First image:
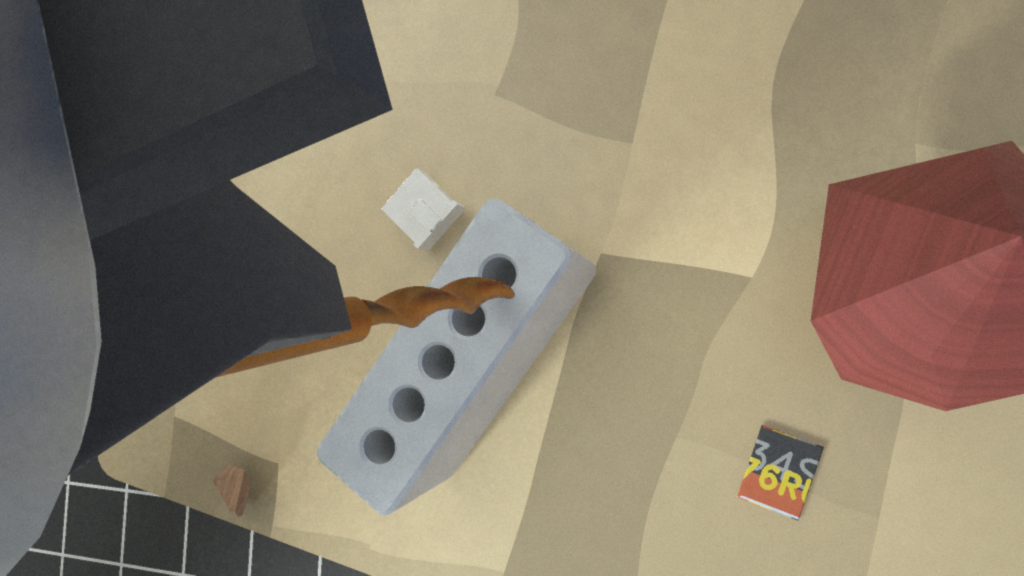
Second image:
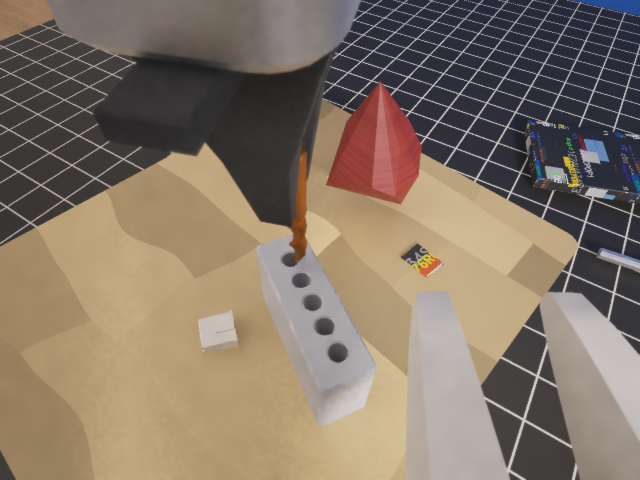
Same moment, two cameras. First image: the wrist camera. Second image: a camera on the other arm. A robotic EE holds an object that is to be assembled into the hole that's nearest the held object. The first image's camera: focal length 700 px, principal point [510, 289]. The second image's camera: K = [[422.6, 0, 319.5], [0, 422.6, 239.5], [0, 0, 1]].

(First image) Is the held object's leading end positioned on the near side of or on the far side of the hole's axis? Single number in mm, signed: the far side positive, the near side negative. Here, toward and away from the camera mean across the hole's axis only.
-2.4

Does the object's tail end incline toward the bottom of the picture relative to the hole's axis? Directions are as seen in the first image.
Yes

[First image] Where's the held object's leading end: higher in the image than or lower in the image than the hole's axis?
Lower

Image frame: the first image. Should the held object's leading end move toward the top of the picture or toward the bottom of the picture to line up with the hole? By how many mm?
Up, 3.4 mm

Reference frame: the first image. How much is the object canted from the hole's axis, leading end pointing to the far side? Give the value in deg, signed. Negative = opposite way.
-13

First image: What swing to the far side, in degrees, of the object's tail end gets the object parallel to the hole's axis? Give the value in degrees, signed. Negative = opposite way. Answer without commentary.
-13

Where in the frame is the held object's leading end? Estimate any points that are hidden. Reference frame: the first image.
[500, 289]

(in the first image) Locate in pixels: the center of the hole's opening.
[498, 274]

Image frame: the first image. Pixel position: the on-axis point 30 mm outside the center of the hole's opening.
[460, 264]

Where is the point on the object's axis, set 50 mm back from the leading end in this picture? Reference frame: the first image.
[367, 316]

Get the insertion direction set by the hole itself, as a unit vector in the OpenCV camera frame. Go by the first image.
[0.26, 0.05, 0.97]

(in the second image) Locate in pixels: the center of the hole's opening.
[290, 258]

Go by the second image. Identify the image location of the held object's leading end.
[298, 256]

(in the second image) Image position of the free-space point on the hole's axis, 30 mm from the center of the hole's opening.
[288, 219]

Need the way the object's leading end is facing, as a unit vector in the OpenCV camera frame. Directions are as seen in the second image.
[-0.03, 0.37, 0.93]

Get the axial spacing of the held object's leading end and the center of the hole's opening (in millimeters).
2.7 mm

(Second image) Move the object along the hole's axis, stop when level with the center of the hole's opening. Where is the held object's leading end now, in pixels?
[298, 259]

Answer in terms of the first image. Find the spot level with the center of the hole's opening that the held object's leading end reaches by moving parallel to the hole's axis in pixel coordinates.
[503, 289]

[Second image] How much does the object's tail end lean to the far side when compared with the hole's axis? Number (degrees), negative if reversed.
-18

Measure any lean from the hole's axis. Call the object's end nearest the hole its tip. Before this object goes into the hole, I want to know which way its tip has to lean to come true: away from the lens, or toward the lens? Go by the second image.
Toward the lens
